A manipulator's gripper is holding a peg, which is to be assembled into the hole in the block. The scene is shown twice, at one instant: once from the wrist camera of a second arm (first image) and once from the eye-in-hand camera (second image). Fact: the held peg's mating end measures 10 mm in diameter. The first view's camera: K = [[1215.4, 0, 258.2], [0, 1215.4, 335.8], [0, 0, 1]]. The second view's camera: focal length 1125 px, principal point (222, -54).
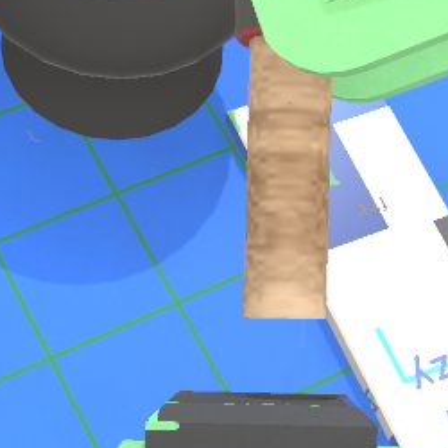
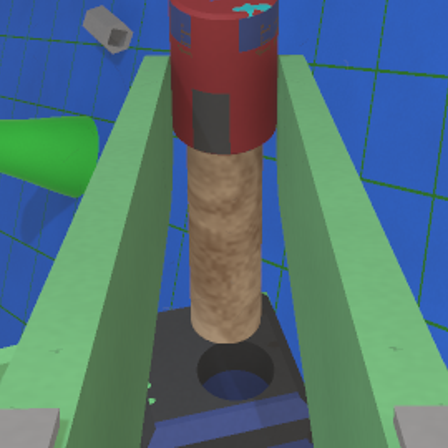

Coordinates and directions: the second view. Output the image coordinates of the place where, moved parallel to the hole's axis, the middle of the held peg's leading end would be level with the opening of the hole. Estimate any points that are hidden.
(226, 366)

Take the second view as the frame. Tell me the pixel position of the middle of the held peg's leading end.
(225, 317)

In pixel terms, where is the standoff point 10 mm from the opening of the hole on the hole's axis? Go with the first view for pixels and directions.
(292, 315)

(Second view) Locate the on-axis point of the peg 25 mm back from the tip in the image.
(224, 176)

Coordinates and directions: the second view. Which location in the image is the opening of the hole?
(235, 369)

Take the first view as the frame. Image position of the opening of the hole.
(290, 397)

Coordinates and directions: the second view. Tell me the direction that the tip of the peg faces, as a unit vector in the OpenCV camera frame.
[0.01, 0.90, 0.44]

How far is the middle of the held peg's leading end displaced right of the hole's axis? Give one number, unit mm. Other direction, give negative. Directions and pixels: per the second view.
-1

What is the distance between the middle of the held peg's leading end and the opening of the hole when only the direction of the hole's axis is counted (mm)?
10

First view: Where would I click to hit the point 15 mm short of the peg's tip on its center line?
(287, 193)

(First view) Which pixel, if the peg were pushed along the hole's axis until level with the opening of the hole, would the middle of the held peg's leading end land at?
(282, 397)

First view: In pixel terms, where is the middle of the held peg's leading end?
(284, 318)
